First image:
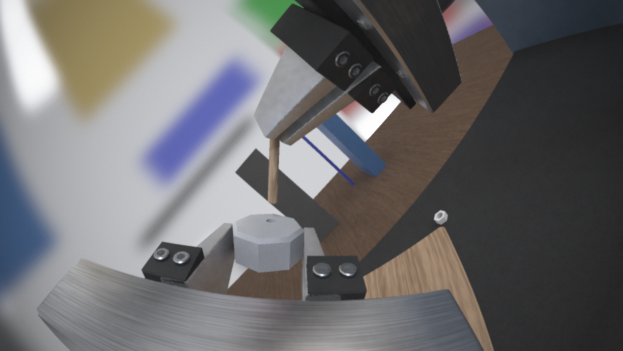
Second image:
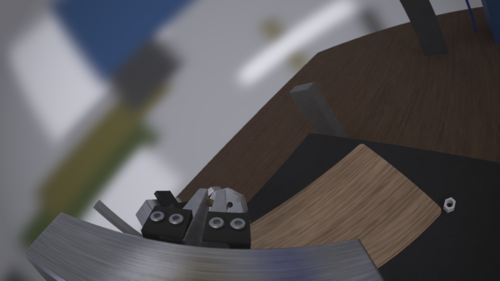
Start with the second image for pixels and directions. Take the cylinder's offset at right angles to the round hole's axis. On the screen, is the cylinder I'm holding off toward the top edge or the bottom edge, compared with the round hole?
bottom

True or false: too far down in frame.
True

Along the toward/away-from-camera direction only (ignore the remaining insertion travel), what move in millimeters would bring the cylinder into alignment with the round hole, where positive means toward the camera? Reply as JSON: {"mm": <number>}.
{"mm": 1.1}

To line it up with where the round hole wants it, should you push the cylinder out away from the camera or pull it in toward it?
Pull in

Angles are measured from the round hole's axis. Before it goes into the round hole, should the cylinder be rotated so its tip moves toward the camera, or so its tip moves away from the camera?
It should be rotated so its tip moves toward the camera.

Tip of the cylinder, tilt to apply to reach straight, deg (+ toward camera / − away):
4°

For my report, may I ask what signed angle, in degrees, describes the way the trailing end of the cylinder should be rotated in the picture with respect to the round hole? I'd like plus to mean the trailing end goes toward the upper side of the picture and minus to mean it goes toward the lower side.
-5°

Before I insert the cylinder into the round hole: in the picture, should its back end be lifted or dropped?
Dropped

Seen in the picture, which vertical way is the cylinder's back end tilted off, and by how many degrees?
Up, 5°
